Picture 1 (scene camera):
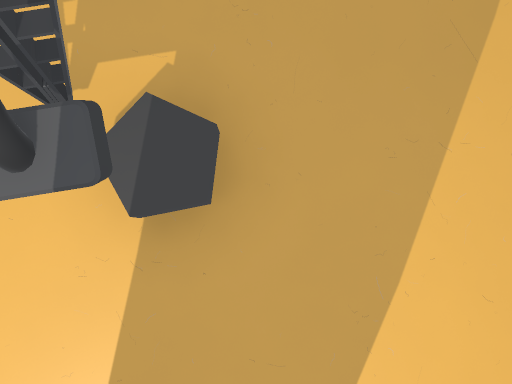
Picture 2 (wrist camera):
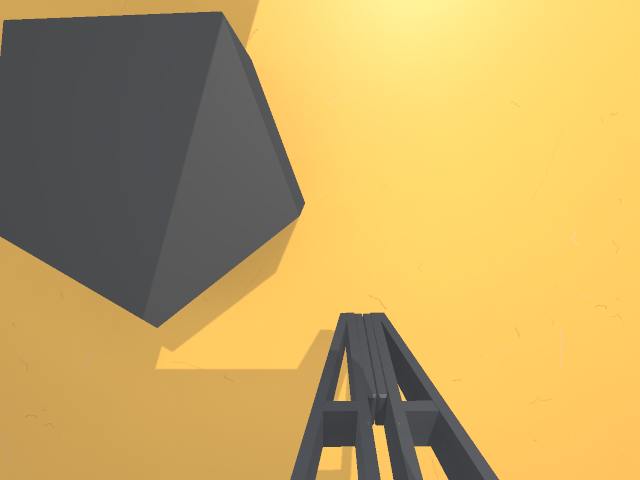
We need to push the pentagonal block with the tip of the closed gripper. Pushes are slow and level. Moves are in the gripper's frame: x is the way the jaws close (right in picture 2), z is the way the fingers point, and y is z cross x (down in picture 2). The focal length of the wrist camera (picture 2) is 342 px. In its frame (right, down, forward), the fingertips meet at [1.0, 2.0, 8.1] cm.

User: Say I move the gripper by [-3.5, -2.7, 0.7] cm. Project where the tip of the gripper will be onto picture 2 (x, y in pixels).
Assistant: [207, 208]

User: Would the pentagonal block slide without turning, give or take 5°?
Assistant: Yes
